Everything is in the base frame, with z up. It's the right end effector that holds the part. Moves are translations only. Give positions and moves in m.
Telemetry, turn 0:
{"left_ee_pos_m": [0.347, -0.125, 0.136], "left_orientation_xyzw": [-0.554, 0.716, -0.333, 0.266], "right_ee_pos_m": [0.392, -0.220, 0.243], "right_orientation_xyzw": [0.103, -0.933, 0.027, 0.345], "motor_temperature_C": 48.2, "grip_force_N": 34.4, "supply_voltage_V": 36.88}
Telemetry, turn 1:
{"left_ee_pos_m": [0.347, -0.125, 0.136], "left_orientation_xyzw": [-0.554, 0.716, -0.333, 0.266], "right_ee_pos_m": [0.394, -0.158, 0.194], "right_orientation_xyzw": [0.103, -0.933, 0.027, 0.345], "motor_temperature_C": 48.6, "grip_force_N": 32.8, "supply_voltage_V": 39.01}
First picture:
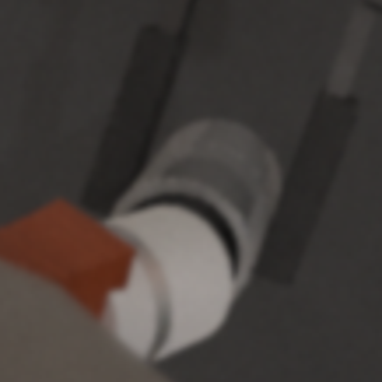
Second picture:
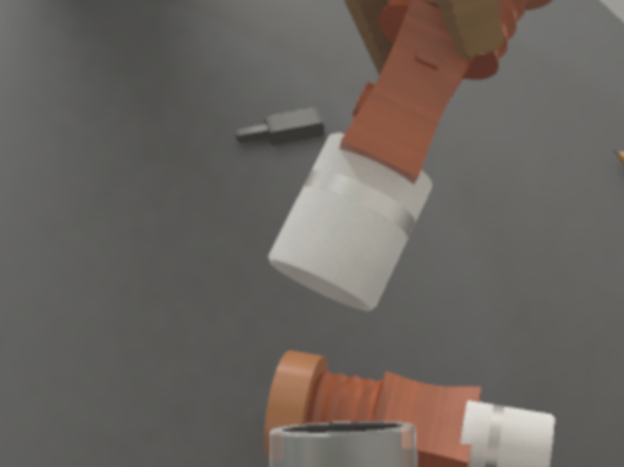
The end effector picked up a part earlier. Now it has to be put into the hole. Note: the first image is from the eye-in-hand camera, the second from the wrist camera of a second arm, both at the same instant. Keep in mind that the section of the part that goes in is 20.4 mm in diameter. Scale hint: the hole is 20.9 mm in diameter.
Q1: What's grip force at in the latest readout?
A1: 32.8 N
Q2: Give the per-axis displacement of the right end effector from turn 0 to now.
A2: [0.002, 0.062, -0.049]
